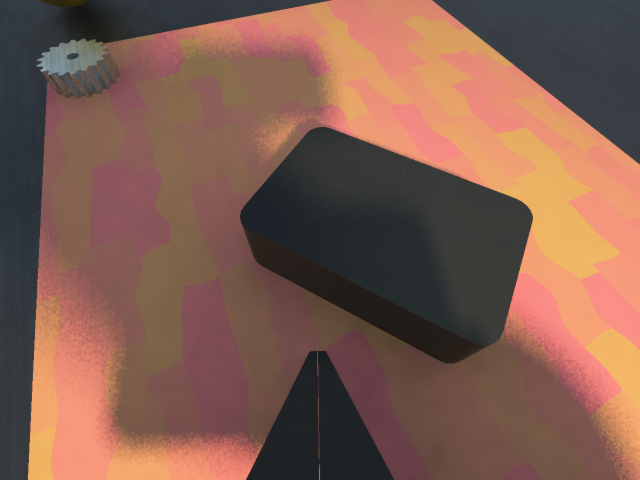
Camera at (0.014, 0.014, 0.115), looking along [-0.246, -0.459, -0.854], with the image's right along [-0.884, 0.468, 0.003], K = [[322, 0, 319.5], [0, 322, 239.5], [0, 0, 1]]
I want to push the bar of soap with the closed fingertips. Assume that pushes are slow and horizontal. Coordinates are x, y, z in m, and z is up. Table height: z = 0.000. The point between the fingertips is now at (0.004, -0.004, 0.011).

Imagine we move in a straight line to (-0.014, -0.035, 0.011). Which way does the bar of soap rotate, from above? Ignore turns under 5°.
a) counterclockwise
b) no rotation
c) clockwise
c

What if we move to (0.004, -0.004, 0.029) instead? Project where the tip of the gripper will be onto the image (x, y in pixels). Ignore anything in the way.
(317, 342)

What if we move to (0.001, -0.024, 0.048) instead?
(292, 245)

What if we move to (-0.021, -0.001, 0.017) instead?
(394, 322)
